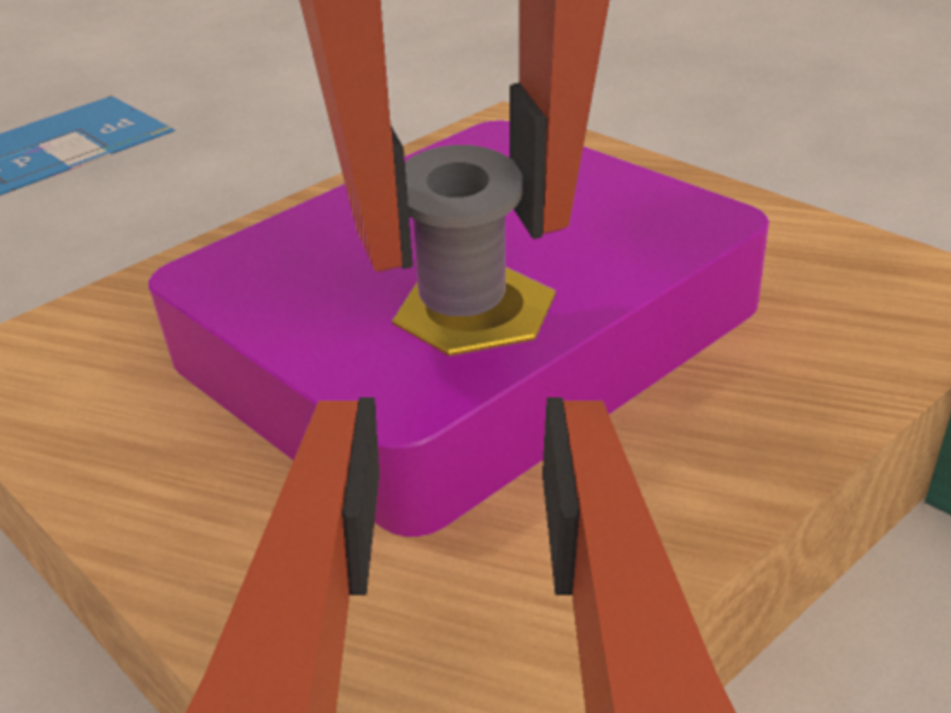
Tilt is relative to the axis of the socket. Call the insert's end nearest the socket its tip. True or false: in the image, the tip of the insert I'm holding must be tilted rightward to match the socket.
True

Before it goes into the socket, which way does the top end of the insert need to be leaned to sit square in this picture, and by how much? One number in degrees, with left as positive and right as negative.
2°

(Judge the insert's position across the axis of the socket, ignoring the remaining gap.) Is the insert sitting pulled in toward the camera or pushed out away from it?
Pulled in toward the camera, 3.9 mm.

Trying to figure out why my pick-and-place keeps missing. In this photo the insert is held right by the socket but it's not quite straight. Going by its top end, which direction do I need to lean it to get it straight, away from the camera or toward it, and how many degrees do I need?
Away from the camera, 7°

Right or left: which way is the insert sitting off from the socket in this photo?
left

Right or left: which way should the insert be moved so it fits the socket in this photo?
right

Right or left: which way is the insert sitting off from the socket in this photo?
left
